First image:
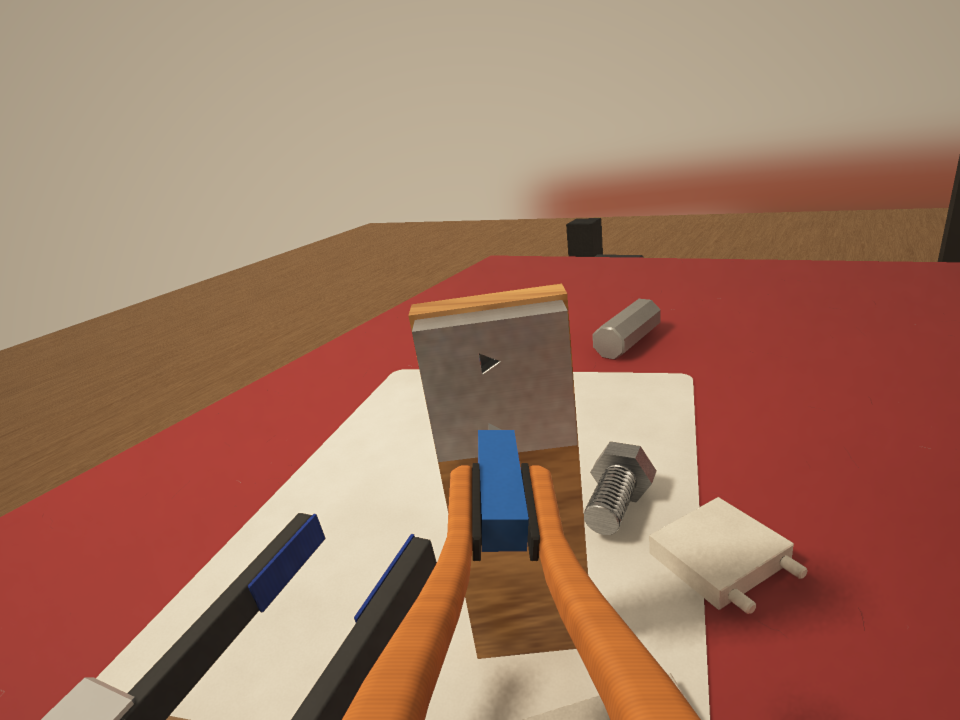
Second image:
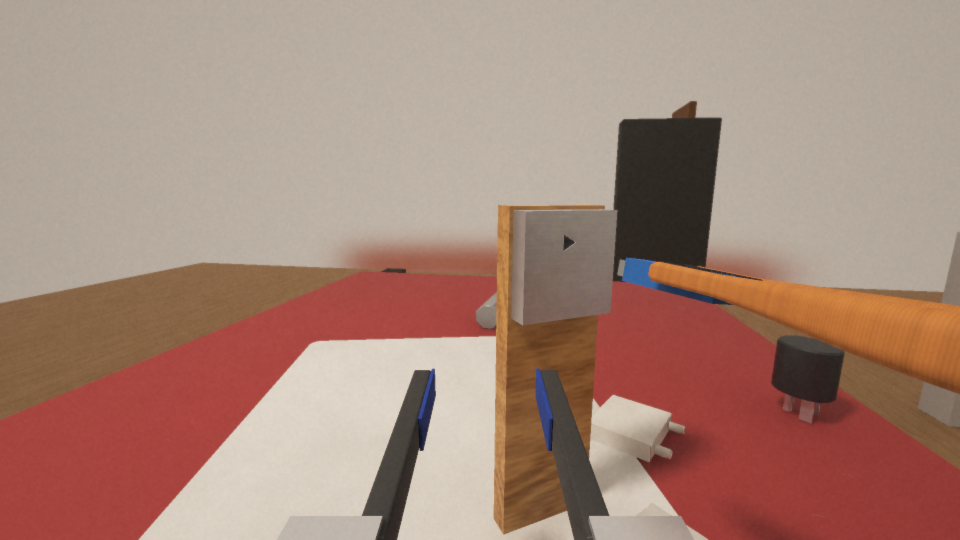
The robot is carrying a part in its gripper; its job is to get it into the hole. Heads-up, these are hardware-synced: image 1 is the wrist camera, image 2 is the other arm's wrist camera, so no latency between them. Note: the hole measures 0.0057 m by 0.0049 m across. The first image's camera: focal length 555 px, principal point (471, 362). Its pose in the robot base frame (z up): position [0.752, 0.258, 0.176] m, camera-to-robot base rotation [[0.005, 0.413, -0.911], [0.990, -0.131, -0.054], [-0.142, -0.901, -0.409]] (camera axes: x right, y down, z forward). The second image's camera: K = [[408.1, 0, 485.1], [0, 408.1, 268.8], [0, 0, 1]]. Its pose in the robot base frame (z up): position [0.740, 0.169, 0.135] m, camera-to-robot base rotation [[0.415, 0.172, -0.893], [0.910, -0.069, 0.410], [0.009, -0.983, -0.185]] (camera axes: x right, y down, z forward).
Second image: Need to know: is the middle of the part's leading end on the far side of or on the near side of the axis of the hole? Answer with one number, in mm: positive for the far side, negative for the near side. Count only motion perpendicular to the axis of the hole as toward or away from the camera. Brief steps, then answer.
The second image: tip at (621, 267), hole at (568, 242)
The first image: tip at (494, 432), hole at (487, 363)
Let g be the gap along the axis, d the offset away from the second image's camera, and s the offset downward in the second image
s ≈ 4.1 mm
In the second image it looks 16.6 mm out along the axis: 0.6 g + 0.8 d - 0.02 s = 16.6
In the first image it looks 0.5 mm across the axis (right is positive): 0.99 d - 0.16 s = 0.5
Solving: g = 26.2 mm, d = 1.2 mm
So: 1.2
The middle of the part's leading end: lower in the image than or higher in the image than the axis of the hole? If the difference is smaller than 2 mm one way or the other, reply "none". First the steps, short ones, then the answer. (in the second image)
Tip at (621, 267), hole at (568, 242)
Gap along the axis ≈ 26.4 mm
Pushed straight in, it lands at (568, 254)
Its miss has a component of 11.6 px toward the bottom of the picture
Scale that way ≈ 2.87 px/mm
Offset = 11.6 / 2.87 = 4.0 mm
So: lower
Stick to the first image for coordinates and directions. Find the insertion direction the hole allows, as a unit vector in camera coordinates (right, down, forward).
[0.00, -0.41, 0.91]
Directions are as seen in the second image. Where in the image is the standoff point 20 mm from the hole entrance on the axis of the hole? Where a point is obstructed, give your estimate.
(607, 250)
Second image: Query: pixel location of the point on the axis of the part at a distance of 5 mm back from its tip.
(634, 270)
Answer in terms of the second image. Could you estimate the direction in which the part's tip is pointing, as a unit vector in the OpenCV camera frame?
[-0.42, -0.16, 0.89]
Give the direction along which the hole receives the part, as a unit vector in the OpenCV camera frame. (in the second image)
[-0.42, -0.17, 0.89]
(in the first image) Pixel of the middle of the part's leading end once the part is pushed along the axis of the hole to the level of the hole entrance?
(490, 377)
